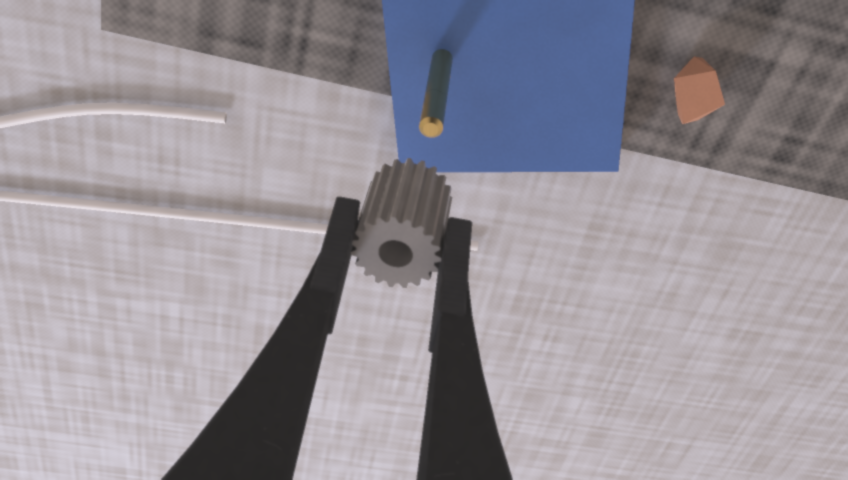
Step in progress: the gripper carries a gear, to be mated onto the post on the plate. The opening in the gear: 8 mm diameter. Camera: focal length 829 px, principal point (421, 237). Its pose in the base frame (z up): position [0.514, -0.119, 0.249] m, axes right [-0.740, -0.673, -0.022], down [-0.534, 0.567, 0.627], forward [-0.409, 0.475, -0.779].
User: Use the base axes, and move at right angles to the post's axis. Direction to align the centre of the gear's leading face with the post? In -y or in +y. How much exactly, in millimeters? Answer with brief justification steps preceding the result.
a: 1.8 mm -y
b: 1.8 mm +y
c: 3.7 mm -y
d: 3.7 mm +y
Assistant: Move right ≈ 2.3 mm, along [-0.82, -0.56, 0.07]
Move away from the camera ≈ -0.6 mm, along [-0.56, 0.83, -0.02]
y: 2.3 × -0.56 + -0.6 × 0.83 = -1.8 mm
=> a
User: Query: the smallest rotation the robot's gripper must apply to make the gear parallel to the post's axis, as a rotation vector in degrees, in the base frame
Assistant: [1, -2, 0]
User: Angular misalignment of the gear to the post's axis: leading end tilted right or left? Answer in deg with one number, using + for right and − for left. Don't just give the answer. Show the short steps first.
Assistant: Leading end at (410, 193)
20 mm back along its center line: (398, 243)
If it were straight, that would be at (401, 244)
The difference has a component of 3.7 px left
At about 4.34 px/mm, that's 3.7 / 4.34 = 0.9 mm
Its tail end leans asin(0.9 / 20) = 3° that way, so its leading end points right
=> +3
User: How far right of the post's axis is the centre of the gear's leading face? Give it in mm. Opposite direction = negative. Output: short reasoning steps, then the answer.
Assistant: Leading end at (410, 193), post at (430, 129)
Gap along the axis ≈ 29.8 mm
Pushed straight on, it lands at (422, 129)
Its miss has a component of 8.3 px left
Scale that way ≈ 3.61 px/mm
Offset = 8.3 / 3.61 = 2.3 mm
=> -2.3
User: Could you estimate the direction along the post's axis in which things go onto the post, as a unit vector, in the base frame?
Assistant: [-0.05, -0.05, -1.00]
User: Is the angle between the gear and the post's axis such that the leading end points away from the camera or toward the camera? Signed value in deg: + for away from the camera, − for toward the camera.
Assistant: 0
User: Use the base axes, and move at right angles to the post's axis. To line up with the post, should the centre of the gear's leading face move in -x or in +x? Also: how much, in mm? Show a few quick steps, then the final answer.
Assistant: Move right ≈ 2.3 mm, along [-0.82, -0.56, 0.07]
Move away from the camera ≈ -0.6 mm, along [-0.56, 0.83, -0.02]
x: 2.3 × -0.82 + -0.6 × -0.56 = -1.5 mm
=> -x, 1.5 mm
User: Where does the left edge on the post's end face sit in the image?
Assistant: (423, 128)
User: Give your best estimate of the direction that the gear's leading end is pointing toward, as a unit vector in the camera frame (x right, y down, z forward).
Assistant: [0.14, -0.62, 0.77]
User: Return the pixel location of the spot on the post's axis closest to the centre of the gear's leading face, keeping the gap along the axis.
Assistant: (420, 192)
